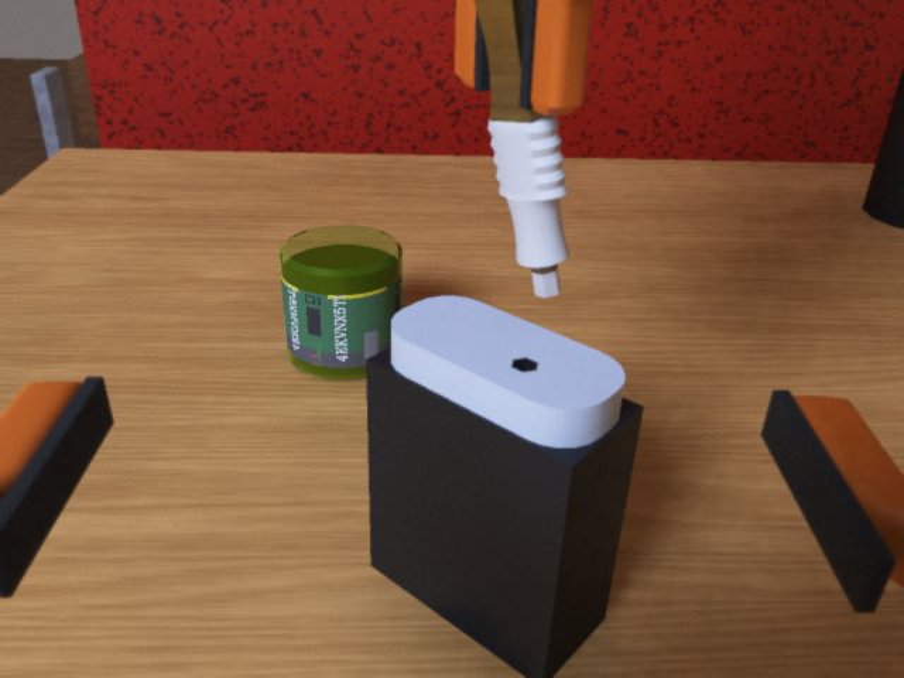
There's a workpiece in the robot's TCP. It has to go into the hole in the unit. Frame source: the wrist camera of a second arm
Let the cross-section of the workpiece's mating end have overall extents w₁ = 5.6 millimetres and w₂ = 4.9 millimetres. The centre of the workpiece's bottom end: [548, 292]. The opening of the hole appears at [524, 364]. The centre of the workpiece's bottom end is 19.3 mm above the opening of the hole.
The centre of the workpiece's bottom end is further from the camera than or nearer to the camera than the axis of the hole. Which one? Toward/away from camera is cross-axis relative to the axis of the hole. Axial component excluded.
Nearer
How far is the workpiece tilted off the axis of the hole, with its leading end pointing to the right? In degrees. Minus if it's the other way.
13
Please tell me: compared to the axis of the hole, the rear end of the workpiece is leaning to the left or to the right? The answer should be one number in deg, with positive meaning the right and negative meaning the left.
-13
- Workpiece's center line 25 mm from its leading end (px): [530, 177]
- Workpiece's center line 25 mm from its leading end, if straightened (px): [560, 176]
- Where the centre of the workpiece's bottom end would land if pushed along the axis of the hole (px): [540, 370]
